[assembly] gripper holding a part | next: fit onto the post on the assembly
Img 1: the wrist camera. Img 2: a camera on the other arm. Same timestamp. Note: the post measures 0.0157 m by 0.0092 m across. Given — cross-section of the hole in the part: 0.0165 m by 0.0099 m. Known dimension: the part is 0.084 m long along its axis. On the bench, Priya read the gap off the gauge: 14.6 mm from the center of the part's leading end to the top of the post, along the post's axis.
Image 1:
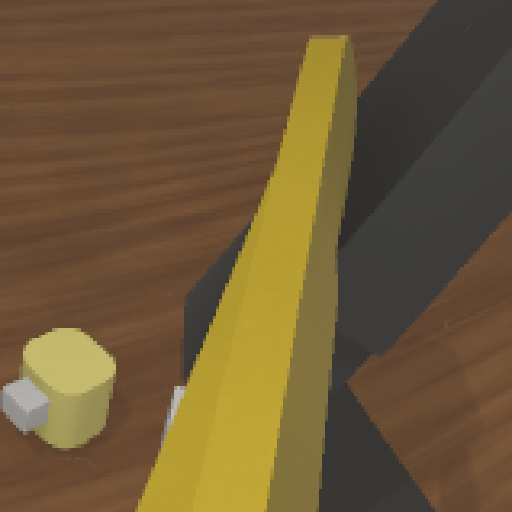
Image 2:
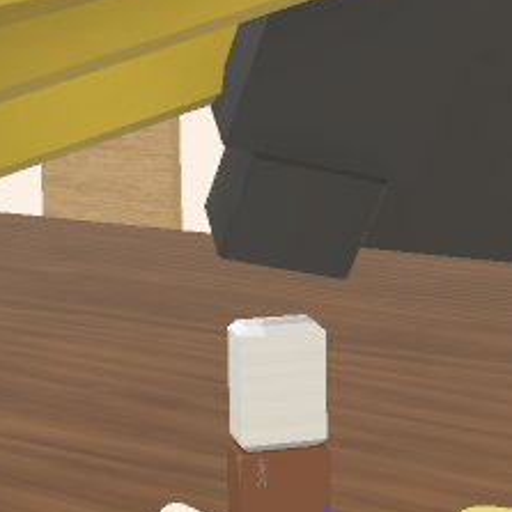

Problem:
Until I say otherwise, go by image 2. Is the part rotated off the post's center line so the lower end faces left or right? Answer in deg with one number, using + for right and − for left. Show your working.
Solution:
Lower end at (274, 242)
30 mm back along its center line: (332, 93)
If it were straight, that would be at (272, 70)
The difference has a component of 58.6 px right
At about 5.92 px/mm, that's 58.6 / 5.92 = 9.9 mm
Its rear end leans asin(9.9 / 30) = 19° that way, so its lower end points left
So: -19
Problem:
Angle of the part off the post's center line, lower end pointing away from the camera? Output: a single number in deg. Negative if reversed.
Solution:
21
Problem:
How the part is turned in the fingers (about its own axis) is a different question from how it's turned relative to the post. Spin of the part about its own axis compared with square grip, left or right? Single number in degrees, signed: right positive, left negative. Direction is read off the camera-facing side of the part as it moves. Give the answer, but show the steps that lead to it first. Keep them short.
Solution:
Across its lower end, its midline runs from (210, 230) to (337, 253)
Square in the fingers, that would run from (210, 218) to (338, 266)
So it's rolled about 20° right
So: 20
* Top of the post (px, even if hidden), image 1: (201, 422)
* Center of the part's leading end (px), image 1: (233, 366)
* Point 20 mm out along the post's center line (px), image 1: (226, 334)
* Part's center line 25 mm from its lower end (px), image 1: (344, 242)
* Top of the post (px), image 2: (276, 320)
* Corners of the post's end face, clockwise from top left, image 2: (237, 319), (305, 314), (315, 321), (245, 327)
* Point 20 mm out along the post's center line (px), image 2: (274, 210)
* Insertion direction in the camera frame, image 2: [0.01, 0.99, 0.16]
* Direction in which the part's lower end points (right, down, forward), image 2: [-0.32, 0.82, 0.47]
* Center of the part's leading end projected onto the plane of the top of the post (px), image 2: (276, 323)
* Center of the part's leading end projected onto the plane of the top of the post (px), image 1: (214, 428)
